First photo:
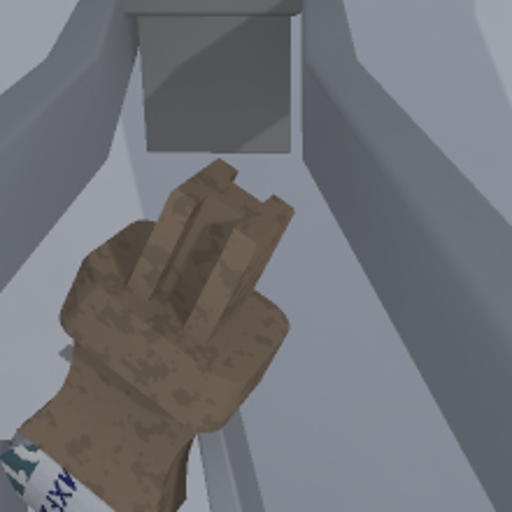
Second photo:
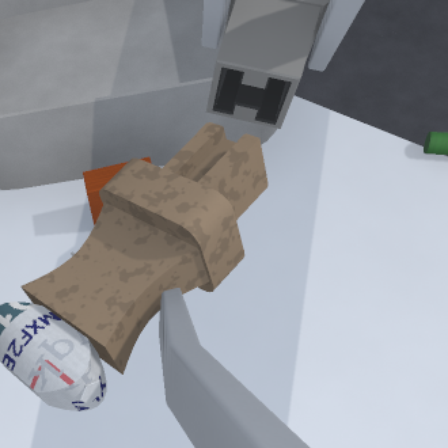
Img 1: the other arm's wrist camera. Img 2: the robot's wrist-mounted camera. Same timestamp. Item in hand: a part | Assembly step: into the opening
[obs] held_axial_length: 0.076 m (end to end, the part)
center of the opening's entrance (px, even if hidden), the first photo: x=222, y=119
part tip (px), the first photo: x=236, y=198
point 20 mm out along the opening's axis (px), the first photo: x=226, y=234
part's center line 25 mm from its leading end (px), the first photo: x=176, y=318
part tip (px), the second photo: x=239, y=153
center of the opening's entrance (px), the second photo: x=249, y=97
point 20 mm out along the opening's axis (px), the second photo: x=228, y=166
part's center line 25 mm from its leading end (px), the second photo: x=171, y=223
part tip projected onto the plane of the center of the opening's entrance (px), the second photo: x=254, y=103
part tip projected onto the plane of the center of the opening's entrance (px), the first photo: x=234, y=113
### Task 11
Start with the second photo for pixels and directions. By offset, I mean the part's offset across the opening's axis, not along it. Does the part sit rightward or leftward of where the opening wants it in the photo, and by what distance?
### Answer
Rightward, 1.5 mm
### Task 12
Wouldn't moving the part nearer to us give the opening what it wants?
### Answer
Yes
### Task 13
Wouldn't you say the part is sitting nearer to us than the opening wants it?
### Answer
No
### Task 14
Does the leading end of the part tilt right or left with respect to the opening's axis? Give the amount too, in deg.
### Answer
right, 24.4°
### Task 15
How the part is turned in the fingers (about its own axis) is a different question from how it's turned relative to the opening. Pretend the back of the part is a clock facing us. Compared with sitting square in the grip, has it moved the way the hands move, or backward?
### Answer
It has moved backward, 24.0°.
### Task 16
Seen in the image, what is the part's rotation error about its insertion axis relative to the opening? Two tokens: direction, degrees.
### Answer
anticlockwise 24.5
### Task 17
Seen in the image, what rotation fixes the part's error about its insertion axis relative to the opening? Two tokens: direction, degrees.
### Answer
clockwise 24.5
